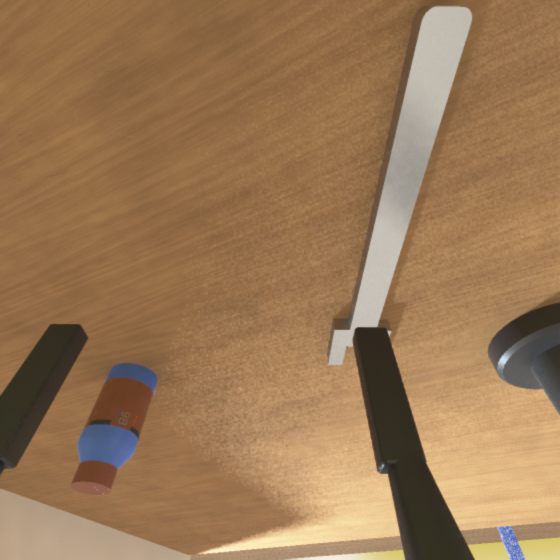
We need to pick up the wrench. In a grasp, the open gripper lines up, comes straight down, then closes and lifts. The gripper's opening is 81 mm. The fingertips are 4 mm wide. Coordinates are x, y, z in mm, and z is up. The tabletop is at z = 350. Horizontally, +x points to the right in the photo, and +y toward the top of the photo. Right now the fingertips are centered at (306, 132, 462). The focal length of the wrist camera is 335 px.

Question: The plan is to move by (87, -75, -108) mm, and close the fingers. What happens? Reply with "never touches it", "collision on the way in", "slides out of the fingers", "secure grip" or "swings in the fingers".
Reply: secure grip
